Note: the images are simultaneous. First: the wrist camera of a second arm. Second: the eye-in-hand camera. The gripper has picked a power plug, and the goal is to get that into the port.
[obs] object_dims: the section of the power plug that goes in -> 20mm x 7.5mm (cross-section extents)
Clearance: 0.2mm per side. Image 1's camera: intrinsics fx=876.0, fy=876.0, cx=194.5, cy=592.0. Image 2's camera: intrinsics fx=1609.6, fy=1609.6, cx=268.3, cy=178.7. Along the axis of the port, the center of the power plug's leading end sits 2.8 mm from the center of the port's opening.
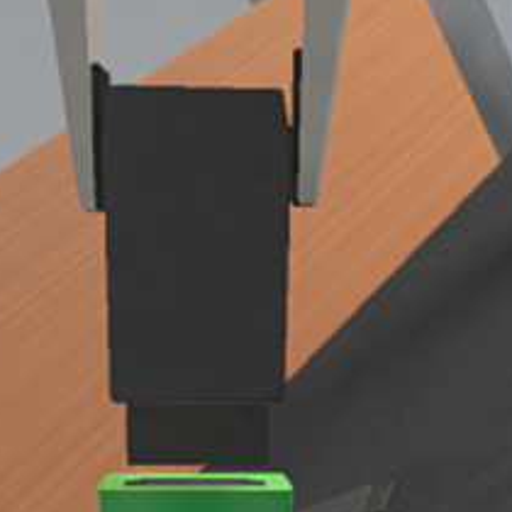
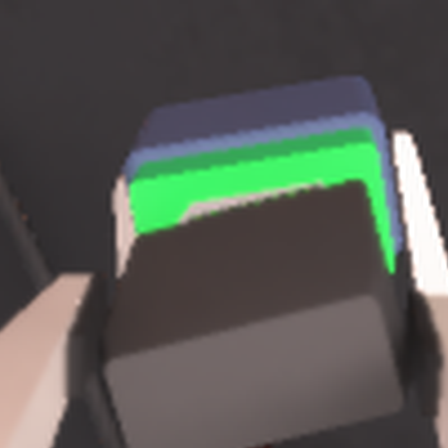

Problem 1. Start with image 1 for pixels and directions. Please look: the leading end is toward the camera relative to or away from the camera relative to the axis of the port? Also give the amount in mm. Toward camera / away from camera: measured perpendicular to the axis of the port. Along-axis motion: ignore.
0.1 mm away

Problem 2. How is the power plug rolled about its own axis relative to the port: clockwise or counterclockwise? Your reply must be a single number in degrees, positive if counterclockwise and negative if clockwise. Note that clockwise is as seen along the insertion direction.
+5.2

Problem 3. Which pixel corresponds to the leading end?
[195, 461]

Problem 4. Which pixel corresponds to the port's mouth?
[195, 481]

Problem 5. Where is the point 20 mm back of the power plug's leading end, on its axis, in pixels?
[195, 318]

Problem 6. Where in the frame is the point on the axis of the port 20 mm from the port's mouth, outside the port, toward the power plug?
[195, 339]

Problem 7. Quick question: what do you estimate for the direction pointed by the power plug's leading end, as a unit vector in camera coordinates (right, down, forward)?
[0.00, 0.96, 0.27]

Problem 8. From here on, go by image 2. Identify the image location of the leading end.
[262, 233]

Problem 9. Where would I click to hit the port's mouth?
[262, 227]

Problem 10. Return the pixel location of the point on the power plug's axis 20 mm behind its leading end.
[259, 286]

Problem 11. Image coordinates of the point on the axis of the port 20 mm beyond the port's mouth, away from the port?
[260, 279]

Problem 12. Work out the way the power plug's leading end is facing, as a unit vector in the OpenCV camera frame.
[0.01, -0.22, 0.98]

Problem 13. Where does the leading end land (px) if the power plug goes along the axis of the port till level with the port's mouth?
[262, 226]

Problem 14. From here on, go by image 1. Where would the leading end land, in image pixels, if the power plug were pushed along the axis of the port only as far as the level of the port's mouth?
[195, 481]
